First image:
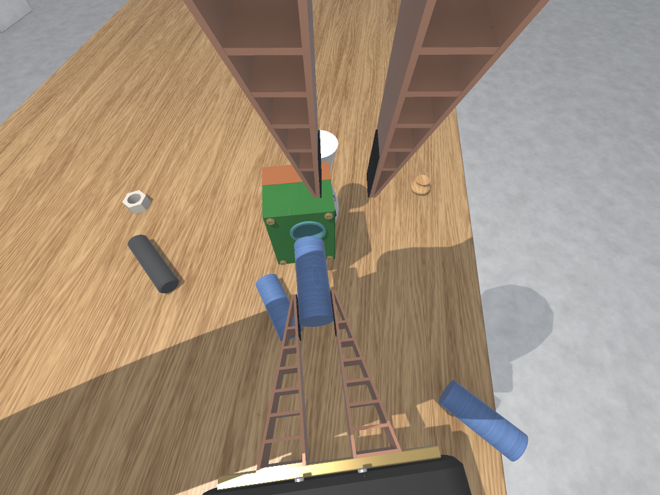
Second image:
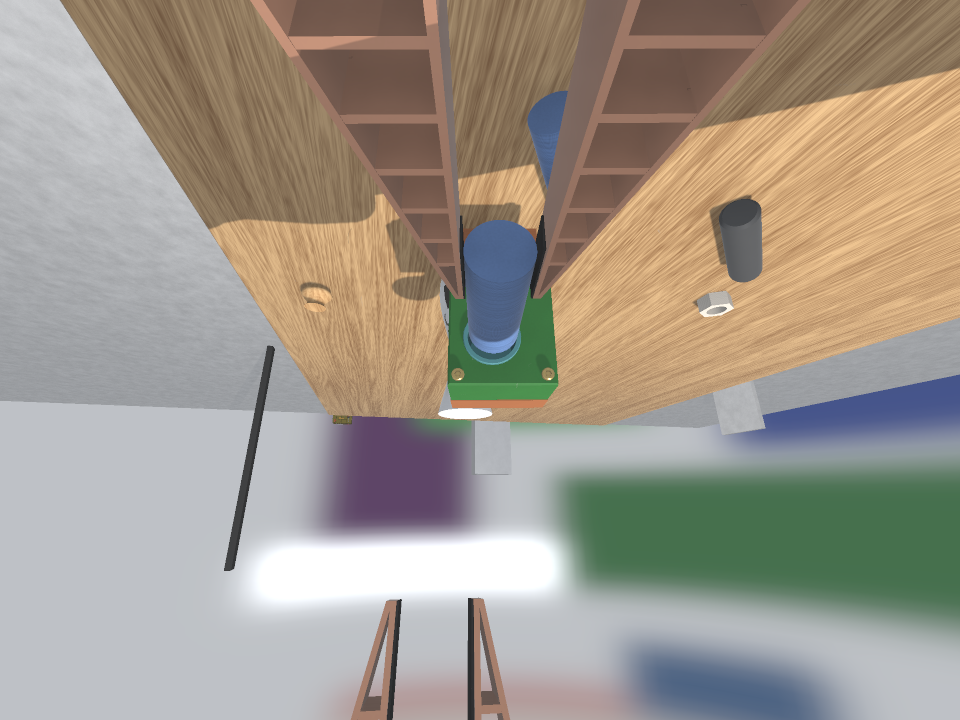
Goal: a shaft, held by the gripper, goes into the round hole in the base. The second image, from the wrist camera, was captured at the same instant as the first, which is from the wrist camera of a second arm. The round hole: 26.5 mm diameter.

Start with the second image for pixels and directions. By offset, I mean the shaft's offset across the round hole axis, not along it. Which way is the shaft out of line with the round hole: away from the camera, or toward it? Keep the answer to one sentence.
It is out of line toward the camera.
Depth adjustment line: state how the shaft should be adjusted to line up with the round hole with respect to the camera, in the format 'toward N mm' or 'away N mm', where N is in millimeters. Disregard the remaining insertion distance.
away 2 mm
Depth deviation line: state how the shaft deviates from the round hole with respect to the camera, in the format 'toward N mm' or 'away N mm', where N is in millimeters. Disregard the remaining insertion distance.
toward 2 mm
